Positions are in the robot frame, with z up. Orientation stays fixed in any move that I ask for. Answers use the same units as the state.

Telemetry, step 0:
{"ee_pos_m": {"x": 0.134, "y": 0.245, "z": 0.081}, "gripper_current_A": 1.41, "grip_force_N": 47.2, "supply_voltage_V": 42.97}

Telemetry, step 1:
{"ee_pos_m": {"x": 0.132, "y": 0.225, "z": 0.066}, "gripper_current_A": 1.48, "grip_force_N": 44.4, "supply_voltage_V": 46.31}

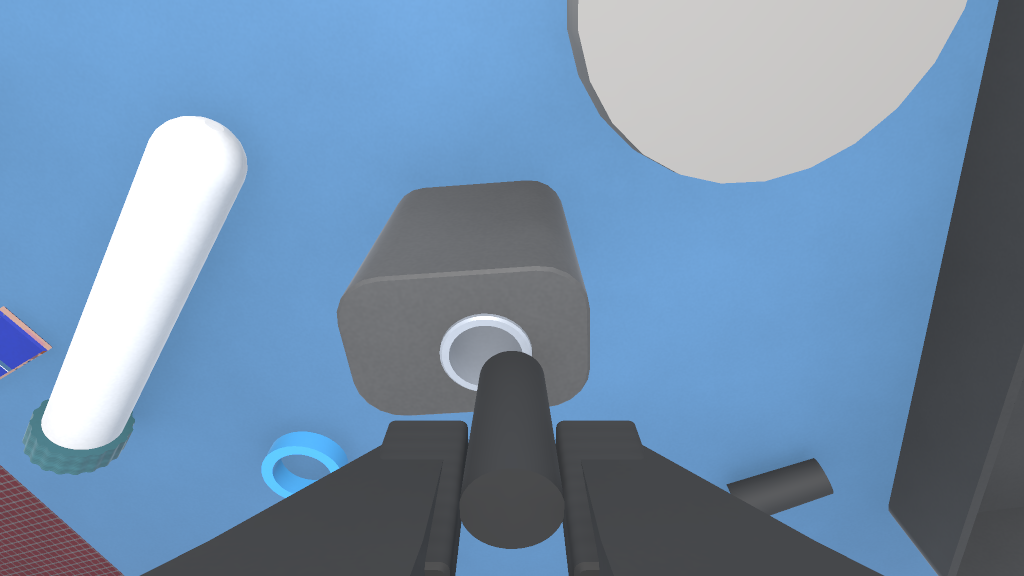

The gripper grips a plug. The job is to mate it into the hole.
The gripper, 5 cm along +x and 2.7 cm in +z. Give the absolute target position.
{"x": 0.182, "y": 0.225, "z": 0.093}
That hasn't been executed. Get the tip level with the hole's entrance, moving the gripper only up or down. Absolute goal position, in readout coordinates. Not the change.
{"x": 0.132, "y": 0.225, "z": 0.064}
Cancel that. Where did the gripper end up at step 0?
{"x": 0.134, "y": 0.245, "z": 0.081}
